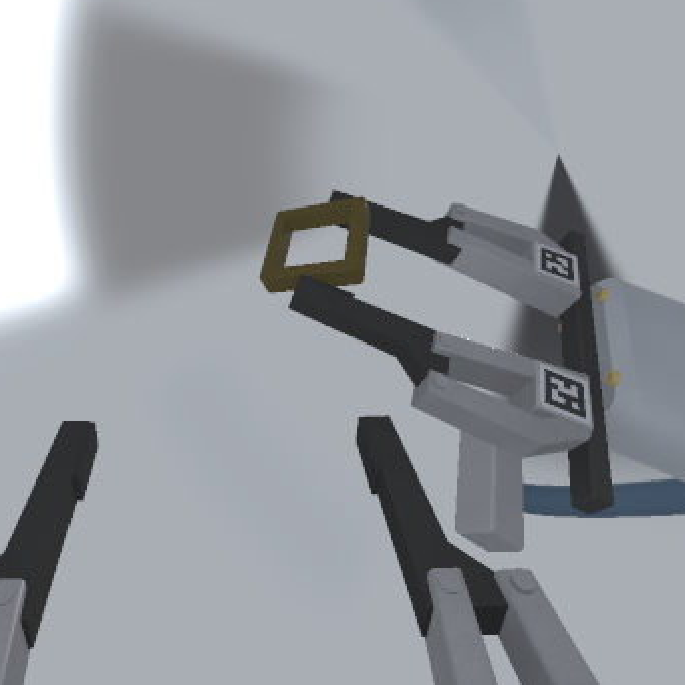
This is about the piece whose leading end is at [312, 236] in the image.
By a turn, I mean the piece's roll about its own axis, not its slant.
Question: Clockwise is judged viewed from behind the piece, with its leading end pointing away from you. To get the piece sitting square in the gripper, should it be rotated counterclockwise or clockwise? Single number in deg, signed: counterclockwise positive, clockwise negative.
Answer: 6
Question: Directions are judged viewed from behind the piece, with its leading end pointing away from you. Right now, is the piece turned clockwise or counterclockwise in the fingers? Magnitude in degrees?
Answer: Clockwise, 6°
